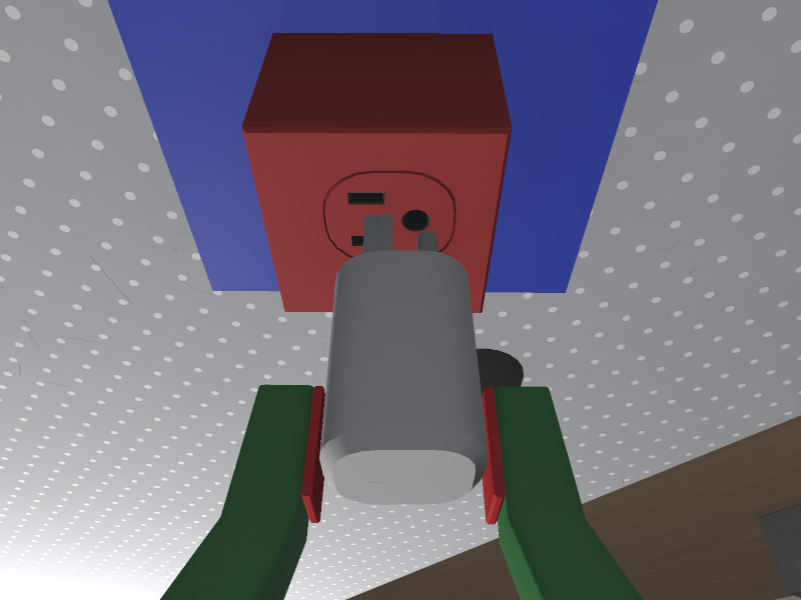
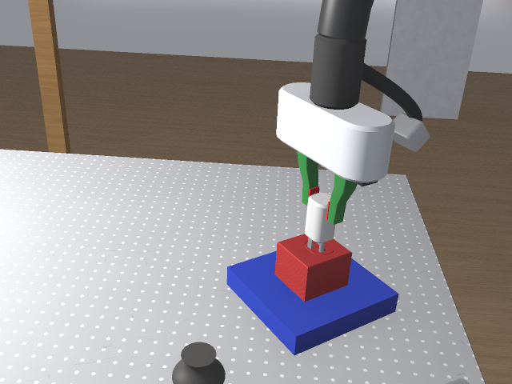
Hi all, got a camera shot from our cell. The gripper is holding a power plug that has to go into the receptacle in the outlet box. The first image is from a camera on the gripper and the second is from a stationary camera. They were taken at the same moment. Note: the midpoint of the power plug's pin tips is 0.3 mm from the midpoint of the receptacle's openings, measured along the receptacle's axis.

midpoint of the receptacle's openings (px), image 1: (390, 220)
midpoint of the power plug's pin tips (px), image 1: (401, 236)
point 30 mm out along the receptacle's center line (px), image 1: (387, 323)
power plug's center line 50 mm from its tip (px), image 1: (403, 429)
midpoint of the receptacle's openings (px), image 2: (319, 246)
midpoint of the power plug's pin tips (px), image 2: (317, 249)
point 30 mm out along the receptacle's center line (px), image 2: (322, 221)
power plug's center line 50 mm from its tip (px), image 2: (322, 206)
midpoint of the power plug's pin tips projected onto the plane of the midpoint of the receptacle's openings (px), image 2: (317, 249)
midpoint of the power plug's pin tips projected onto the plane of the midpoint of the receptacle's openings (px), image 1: (401, 235)

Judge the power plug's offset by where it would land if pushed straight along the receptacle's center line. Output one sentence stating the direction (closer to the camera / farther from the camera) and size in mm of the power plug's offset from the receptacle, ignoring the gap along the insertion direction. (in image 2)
The power plug is 5 mm closer to the camera.

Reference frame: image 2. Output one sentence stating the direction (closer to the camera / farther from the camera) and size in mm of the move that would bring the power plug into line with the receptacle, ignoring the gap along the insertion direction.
Move it 5 mm farther from the camera.

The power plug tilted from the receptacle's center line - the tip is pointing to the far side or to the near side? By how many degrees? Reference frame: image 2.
far side, 1°

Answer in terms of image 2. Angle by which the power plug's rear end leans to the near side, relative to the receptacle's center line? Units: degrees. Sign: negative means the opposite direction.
1

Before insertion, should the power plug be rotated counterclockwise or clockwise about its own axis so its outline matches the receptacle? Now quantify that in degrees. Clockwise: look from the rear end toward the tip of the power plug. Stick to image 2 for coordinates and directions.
0°

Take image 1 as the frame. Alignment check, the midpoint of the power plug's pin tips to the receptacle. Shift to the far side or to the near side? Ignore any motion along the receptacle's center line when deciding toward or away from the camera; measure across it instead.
near side

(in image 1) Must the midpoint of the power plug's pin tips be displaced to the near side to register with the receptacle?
yes

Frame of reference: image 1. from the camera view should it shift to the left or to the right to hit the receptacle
to the left

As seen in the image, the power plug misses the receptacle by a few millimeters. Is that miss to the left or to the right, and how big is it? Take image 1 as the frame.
To the right, 3 mm
